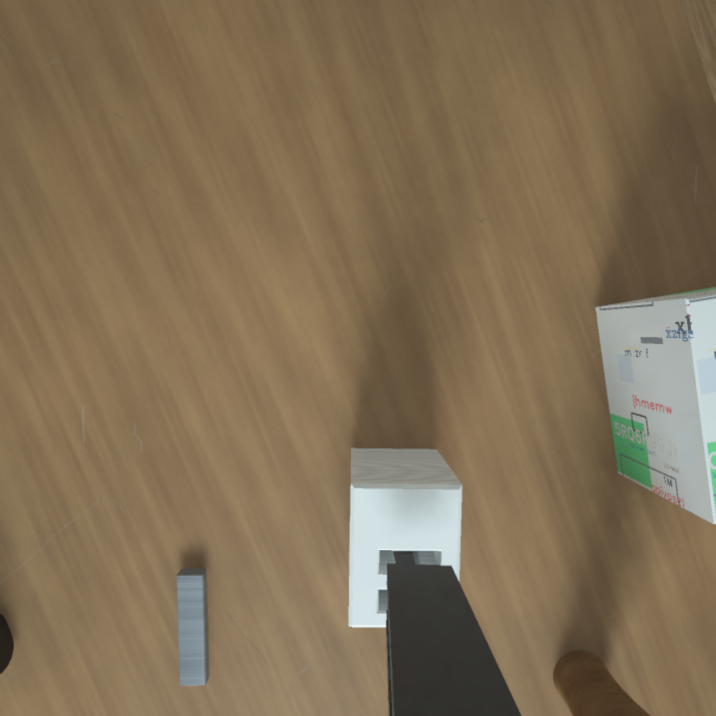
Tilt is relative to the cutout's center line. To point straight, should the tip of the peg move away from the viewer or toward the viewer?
toward

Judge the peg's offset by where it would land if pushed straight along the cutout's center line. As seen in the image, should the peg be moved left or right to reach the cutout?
Left

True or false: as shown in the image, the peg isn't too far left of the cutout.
True

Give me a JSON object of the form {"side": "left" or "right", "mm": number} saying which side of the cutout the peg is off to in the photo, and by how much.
{"side": "right", "mm": 1.5}

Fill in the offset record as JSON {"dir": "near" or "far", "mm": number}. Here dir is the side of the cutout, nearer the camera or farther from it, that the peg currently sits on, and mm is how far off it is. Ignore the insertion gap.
{"dir": "near", "mm": 3.2}

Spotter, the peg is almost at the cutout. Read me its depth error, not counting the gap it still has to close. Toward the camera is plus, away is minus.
+3.2 mm
